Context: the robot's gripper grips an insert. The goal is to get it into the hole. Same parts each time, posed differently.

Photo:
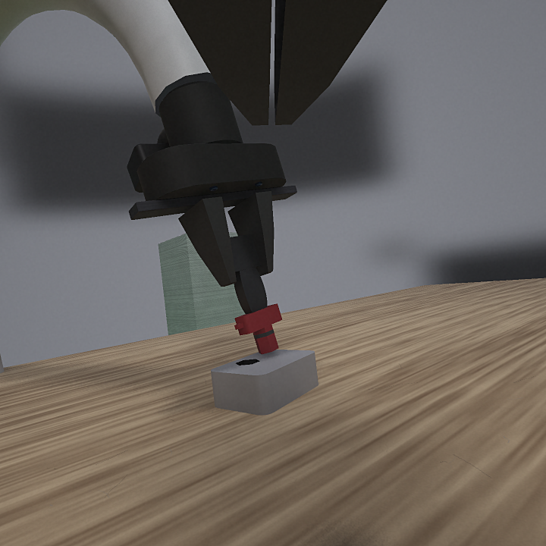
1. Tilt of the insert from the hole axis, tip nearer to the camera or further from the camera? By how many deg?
nearer, 1°
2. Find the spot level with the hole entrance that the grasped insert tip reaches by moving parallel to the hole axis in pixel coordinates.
(269, 355)

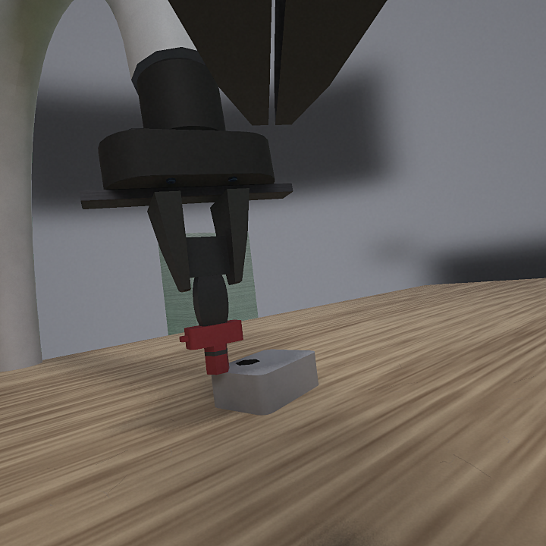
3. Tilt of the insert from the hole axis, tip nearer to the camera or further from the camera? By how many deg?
0°
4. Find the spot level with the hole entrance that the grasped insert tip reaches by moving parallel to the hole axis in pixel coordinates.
(218, 372)

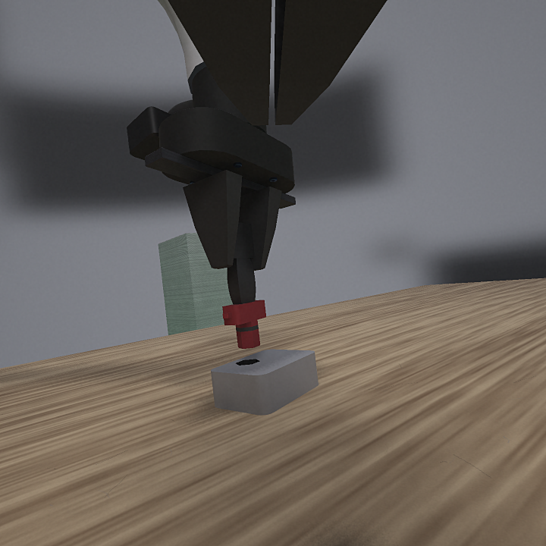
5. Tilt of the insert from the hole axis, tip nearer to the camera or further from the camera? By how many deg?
0°
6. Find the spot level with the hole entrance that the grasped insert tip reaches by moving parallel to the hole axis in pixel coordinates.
(250, 361)

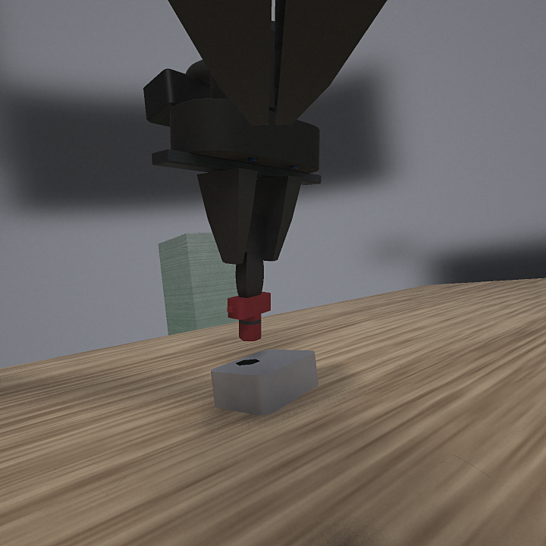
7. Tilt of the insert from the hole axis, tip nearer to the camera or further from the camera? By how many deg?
further, 9°
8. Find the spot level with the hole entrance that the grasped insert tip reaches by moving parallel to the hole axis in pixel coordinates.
(252, 360)
